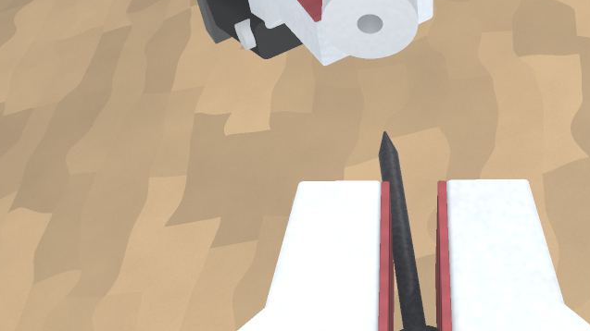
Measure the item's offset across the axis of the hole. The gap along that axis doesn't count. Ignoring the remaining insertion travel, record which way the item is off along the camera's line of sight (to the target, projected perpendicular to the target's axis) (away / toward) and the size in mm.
Away, 7 mm
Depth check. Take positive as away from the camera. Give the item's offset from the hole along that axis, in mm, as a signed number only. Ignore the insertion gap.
+7
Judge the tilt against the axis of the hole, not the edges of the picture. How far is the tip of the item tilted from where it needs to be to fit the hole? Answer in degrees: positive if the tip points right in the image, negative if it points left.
-6°
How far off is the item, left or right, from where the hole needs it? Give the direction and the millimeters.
2 mm right
